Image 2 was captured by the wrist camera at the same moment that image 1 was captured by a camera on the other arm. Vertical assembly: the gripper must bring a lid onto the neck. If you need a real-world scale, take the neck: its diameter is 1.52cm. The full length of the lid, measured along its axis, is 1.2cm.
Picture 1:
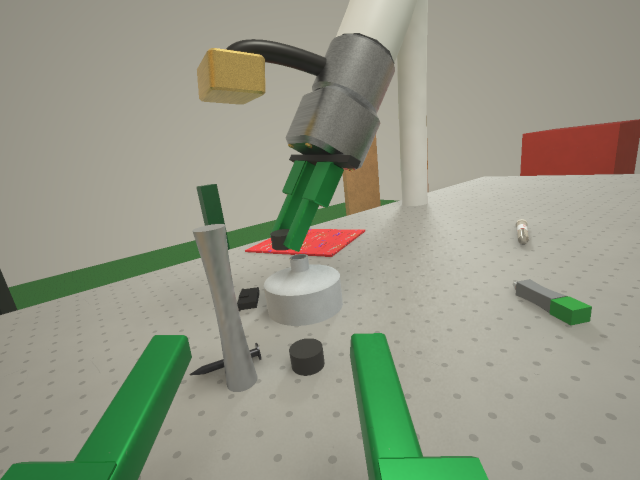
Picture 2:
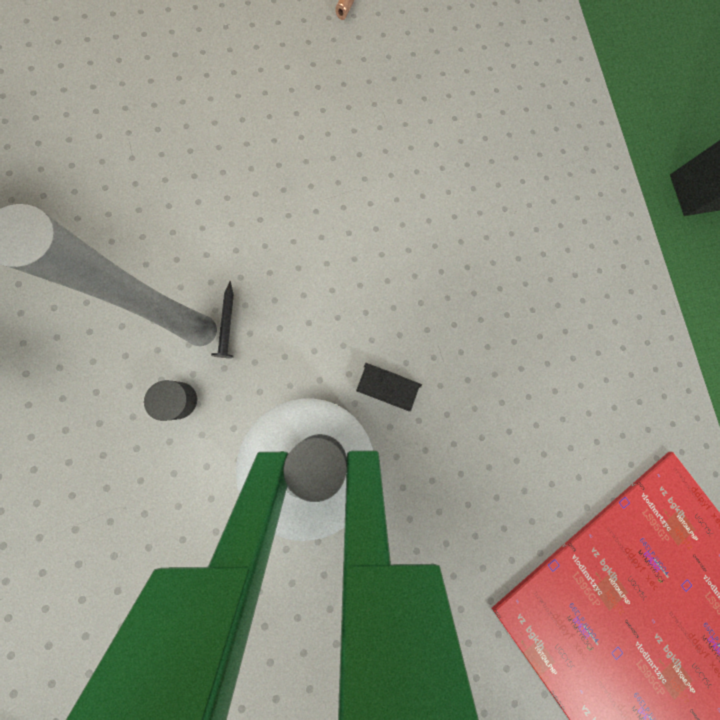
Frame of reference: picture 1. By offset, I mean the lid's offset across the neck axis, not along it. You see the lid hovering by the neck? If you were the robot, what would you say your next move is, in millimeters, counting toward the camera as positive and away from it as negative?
+4.9 mm
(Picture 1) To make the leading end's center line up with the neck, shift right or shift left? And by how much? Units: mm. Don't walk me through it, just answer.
right, 10.1 mm
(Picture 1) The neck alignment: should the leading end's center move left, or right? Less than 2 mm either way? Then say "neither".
right
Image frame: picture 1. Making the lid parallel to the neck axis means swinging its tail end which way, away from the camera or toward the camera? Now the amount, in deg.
away, 3°
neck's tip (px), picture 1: (298, 256)
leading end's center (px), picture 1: (284, 246)
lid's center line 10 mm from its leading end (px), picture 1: (283, 234)
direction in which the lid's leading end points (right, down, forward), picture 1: [0.09, 0.94, 0.32]
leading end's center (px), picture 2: (319, 462)
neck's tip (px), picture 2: (300, 478)
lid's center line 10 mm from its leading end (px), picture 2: (316, 468)
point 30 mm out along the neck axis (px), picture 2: (287, 504)
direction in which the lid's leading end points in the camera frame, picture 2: [-0.01, 0.12, 0.99]
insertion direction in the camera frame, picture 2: [-0.07, 0.12, 0.99]
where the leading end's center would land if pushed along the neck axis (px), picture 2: (321, 457)
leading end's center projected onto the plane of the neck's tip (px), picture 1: (286, 256)
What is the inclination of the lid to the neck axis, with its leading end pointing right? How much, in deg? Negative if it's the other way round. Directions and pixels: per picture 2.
+3
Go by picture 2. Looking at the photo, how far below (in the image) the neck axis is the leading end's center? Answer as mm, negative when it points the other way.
-7.9
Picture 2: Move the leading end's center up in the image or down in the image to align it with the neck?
down
